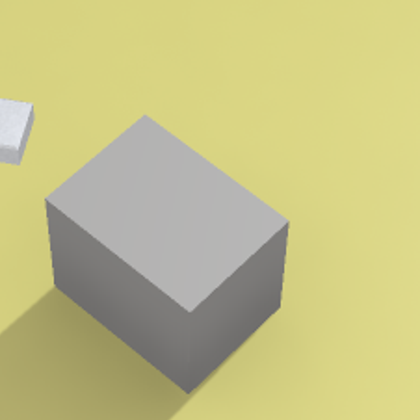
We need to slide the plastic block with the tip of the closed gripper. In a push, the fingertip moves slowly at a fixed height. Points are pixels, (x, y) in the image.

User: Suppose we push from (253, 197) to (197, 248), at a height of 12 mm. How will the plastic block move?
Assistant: It slides along with almost no turn.
